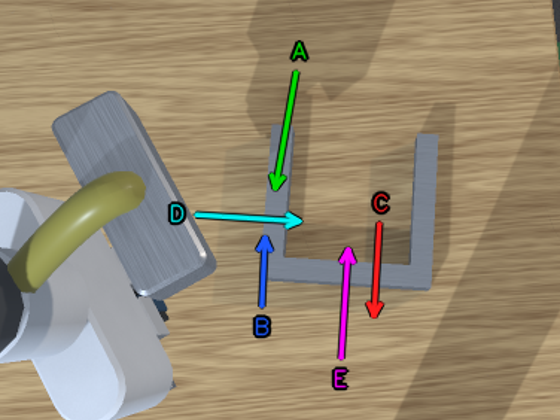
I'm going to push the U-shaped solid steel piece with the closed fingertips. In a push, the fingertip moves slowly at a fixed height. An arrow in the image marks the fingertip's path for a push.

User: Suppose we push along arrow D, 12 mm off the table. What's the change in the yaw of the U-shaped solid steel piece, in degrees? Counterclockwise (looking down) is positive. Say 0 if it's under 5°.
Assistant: 0
